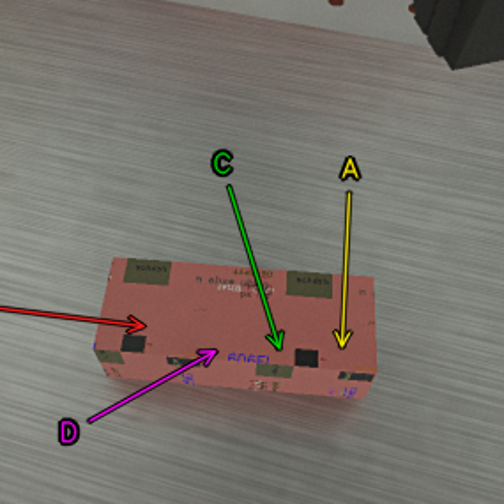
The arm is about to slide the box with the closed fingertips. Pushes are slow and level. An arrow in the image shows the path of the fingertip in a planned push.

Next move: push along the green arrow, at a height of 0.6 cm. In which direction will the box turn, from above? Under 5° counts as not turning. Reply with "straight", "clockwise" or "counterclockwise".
clockwise
